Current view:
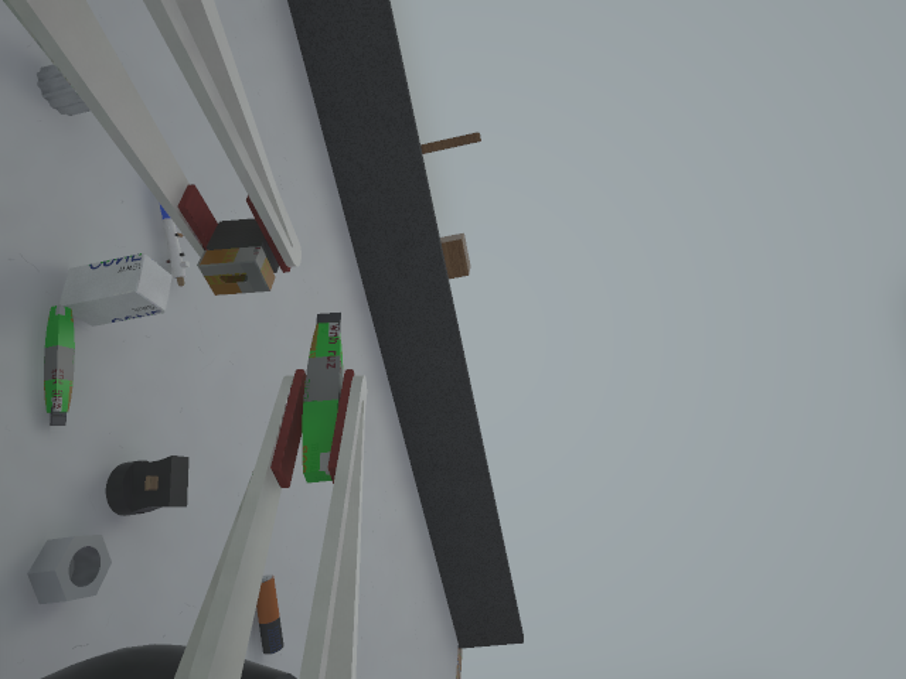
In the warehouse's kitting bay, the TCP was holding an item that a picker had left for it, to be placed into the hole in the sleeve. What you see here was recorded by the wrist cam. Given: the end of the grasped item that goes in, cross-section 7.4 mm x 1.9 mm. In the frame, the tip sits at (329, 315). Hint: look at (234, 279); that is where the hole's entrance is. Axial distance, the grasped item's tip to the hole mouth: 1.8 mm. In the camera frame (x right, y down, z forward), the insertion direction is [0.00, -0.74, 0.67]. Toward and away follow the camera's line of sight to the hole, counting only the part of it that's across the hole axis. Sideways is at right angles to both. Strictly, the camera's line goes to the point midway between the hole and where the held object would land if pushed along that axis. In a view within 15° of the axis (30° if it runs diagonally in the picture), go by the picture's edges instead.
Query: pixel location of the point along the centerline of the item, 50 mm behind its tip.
(320, 452)
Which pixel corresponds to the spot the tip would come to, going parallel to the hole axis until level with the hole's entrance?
(330, 311)
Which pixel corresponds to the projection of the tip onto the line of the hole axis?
(232, 283)
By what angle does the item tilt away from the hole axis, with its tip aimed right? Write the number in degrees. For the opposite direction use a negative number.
-5
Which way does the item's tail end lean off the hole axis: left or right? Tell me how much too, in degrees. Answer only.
Right, 5 deg
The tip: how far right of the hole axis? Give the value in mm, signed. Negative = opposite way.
29.5
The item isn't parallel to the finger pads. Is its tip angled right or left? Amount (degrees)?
Left, 7 deg
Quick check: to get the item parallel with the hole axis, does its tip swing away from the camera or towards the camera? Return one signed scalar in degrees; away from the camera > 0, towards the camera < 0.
-4
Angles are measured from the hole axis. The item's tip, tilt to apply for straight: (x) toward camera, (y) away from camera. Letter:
x
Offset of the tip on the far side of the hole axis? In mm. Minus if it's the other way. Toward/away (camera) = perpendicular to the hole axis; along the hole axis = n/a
0.8
